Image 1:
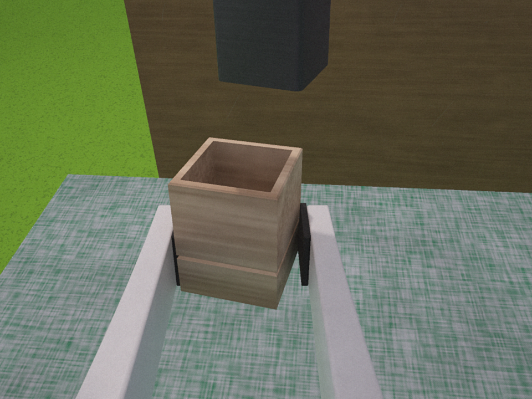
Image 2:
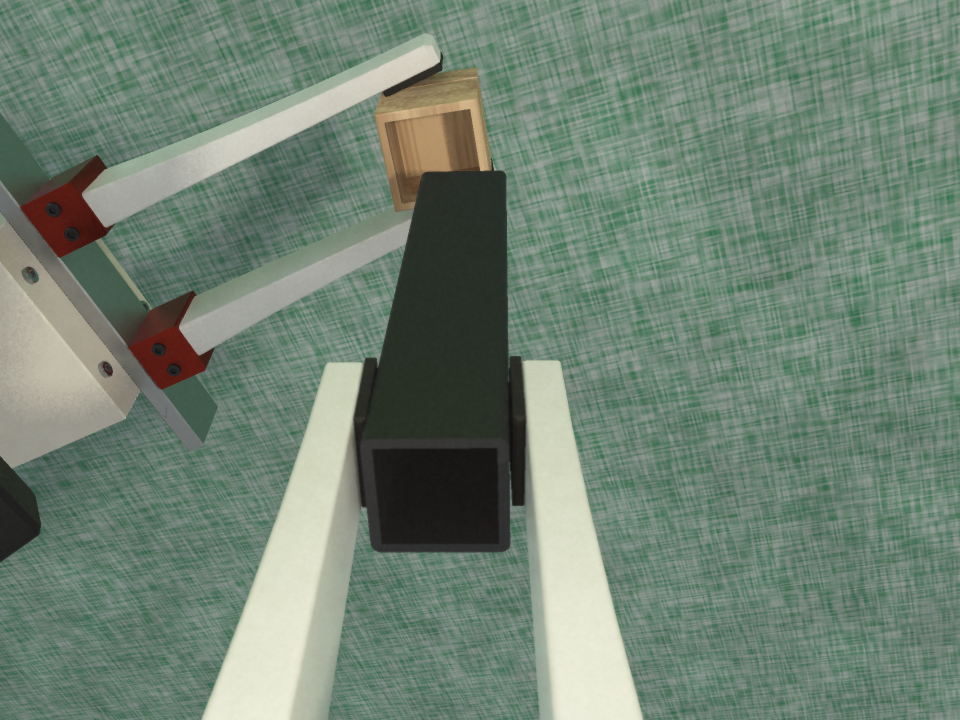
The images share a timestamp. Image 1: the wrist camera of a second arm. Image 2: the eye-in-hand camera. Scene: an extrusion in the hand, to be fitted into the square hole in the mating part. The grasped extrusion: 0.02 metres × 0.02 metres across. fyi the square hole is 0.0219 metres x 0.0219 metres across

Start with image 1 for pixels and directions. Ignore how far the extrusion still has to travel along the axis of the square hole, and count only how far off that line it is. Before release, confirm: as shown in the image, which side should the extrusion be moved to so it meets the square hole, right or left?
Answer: Left

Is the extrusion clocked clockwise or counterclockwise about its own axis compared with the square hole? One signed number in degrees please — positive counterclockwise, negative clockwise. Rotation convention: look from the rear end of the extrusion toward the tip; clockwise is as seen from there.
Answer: -7.6

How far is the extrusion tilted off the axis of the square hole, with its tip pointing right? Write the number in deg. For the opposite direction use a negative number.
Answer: 1.0

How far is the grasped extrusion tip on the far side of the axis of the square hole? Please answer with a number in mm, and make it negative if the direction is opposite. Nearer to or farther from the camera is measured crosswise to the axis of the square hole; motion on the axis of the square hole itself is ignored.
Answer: 4.4

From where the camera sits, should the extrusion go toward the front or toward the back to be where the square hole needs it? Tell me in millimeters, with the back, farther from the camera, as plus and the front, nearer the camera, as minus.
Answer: -4.4 mm
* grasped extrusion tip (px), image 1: [274, 71]
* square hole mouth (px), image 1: [239, 164]
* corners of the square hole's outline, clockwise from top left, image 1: [213, 140], [292, 150], [270, 192], [179, 179]
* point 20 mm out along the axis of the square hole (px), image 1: [236, 85]
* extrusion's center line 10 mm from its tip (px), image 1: [274, 27]
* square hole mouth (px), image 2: [434, 157]
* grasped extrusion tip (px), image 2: [464, 211]
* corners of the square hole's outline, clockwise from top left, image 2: [384, 122], [470, 108], [483, 191], [401, 203]
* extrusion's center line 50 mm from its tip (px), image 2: [455, 307]
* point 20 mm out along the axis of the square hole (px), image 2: [431, 184]
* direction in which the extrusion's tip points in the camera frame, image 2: [0.02, -0.51, 0.86]
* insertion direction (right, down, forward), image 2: [0.00, -0.51, 0.86]
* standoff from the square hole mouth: 21.6 mm
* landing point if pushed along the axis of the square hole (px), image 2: [465, 180]
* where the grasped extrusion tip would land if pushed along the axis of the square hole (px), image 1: [274, 155]

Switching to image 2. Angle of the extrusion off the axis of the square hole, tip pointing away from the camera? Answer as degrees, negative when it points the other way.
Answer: 0.3
